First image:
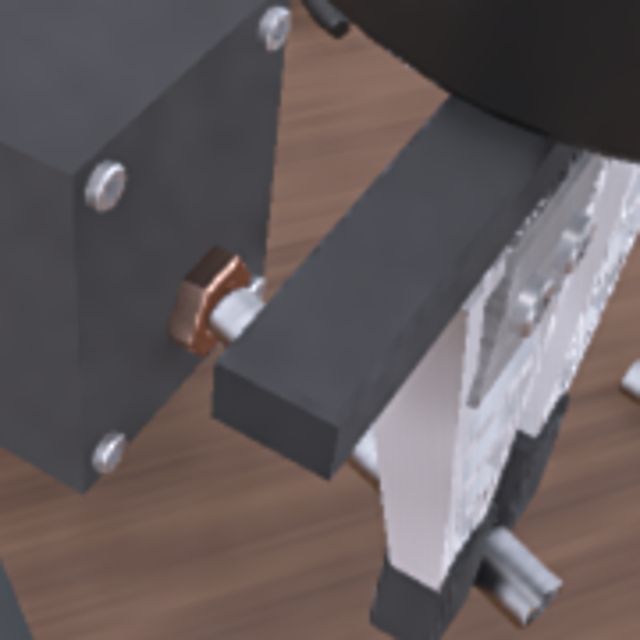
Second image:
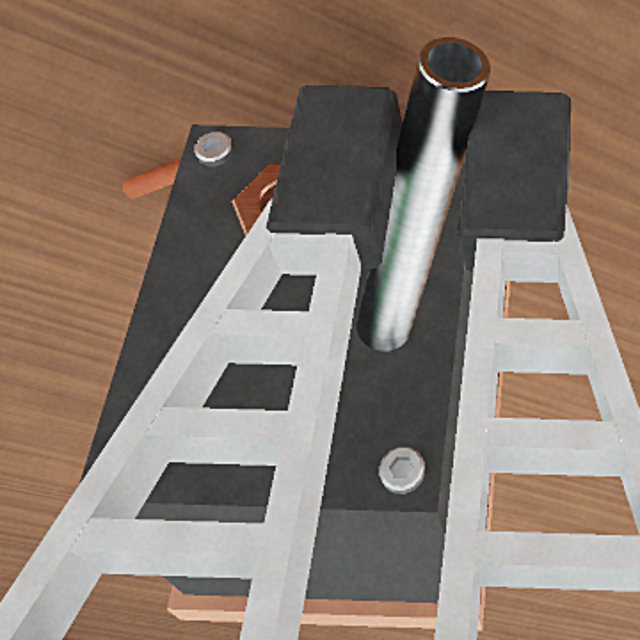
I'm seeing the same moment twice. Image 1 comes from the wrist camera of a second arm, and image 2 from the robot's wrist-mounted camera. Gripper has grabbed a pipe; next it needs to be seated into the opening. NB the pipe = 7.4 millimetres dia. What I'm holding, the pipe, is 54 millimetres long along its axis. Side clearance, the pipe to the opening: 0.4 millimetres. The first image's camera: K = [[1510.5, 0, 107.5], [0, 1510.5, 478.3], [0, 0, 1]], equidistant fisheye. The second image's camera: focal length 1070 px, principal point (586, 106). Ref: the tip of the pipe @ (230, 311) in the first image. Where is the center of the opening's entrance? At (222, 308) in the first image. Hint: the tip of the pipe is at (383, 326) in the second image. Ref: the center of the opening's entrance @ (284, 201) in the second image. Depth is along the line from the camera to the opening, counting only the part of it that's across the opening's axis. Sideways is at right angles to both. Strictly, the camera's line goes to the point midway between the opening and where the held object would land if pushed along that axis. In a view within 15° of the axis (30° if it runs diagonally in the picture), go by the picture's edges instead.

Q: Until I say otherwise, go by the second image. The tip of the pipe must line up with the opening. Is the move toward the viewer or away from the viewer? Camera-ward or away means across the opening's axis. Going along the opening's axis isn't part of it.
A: away
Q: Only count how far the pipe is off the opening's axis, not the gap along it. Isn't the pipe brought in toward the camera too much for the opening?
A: Yes
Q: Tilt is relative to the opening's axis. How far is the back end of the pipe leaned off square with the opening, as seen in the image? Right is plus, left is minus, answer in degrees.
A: 15°
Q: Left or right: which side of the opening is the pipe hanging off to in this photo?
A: right
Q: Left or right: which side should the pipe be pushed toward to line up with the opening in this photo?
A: left
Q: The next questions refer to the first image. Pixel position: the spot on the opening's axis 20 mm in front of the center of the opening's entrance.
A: (336, 368)
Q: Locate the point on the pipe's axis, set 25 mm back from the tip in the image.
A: (369, 442)
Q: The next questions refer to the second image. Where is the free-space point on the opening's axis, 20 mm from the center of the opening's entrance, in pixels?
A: (255, 128)
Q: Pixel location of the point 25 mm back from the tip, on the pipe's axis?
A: (411, 223)
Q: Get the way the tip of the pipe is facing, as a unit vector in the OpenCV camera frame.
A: [-0.27, 0.64, 0.72]
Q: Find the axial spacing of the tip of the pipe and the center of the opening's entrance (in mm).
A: 13.8
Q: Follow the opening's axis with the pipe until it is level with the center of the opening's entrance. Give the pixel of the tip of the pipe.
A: (396, 368)
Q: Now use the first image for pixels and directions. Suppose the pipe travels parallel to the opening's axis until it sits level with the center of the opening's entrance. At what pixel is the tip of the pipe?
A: (139, 265)
